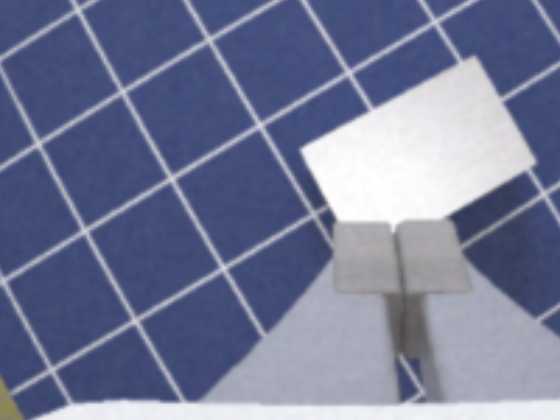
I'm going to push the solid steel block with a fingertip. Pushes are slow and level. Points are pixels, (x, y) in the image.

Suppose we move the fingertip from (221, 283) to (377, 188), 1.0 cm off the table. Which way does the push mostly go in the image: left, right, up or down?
right

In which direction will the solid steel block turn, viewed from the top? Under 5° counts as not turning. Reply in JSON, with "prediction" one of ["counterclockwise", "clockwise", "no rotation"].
{"prediction": "no rotation"}
